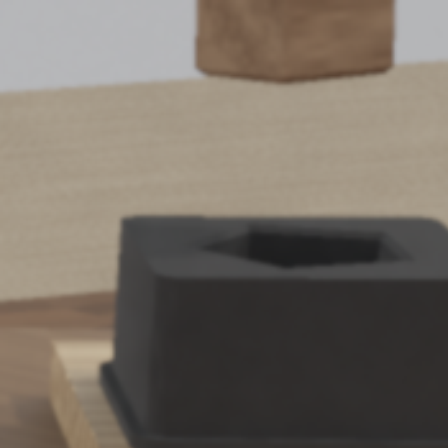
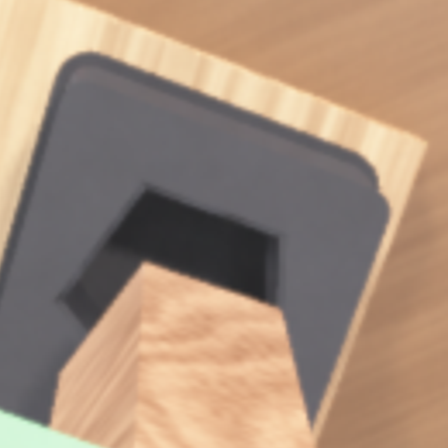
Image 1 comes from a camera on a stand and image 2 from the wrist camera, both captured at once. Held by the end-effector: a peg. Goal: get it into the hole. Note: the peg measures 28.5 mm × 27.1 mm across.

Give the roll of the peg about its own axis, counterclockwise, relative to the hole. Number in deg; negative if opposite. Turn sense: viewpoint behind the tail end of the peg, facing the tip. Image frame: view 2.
0
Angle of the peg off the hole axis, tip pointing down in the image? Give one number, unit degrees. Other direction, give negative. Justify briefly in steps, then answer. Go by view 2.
Tip at [182, 372]
20 mm back along its center line: [184, 426]
If it were straight, that would be at [188, 418]
The difference has a component of 8.2 px down in the image
At about 8.3 px/mm, that's 8.2 / 8.3 = 1.0 mm
Its tail end leans asin(1.0 / 20) = 3° that way, so its tip points up in the image
So: -3
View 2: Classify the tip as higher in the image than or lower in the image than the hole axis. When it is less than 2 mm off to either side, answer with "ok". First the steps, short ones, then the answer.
Tip at [182, 372], hole at [183, 304]
Gap along the axis ≈ 26.5 mm
Pushed straight in, it lands at [177, 322]
Its miss has a component of 17.8 px down in the image
Scale that way ≈ 6.9 px/mm
Offset = 17.8 / 6.9 = 2.6 mm
So: lower
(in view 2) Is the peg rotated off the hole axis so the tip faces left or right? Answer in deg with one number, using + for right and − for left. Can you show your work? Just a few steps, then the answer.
Tip at [182, 372]
20 mm back along its center line: [184, 426]
If it were straight, that would be at [188, 418]
The difference has a component of 4.1 px left
At about 8.78 px/mm, that's 4.1 / 8.78 = 0.5 mm
Its tail end leans asin(0.5 / 20) = 1° that way, so its tip points right
So: 1
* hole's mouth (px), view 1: [302, 245]
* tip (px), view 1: [297, 70]
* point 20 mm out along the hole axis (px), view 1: [313, 114]
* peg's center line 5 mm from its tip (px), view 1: [298, 37]
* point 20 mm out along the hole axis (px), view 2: [187, 339]
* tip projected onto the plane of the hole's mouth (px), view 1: [283, 245]
